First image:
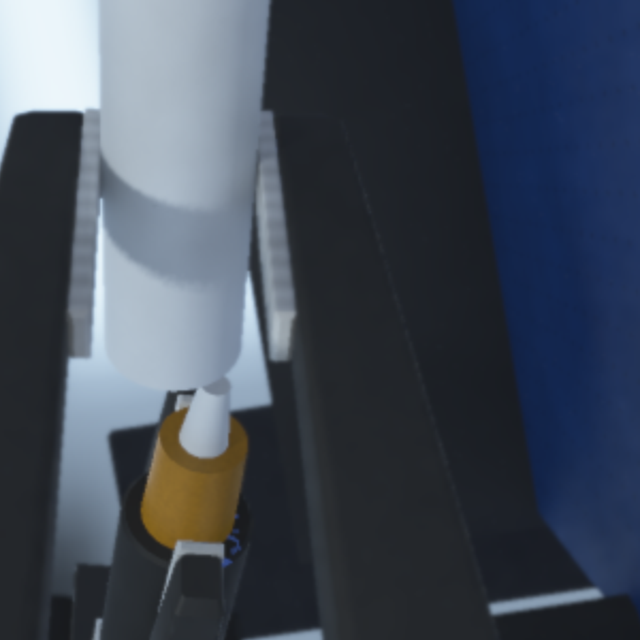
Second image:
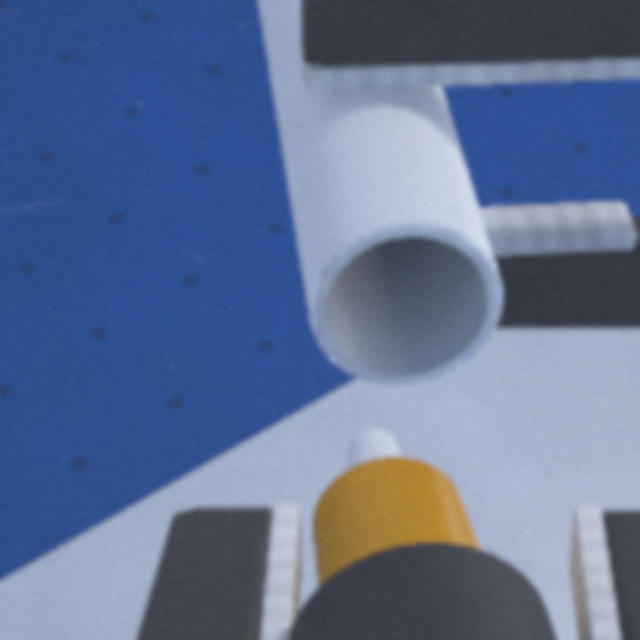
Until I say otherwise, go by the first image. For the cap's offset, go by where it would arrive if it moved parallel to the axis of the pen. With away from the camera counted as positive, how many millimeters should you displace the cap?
5.0 mm
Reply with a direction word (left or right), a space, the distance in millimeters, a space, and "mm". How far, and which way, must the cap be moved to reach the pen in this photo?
right 5.7 mm
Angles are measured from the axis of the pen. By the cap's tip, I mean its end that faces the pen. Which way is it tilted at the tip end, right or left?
right
